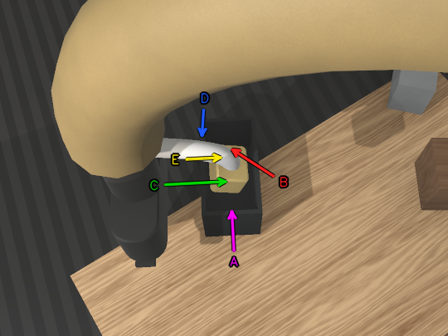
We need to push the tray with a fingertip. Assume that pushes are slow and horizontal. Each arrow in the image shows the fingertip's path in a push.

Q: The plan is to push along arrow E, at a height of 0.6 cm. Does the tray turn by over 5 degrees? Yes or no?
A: Yes
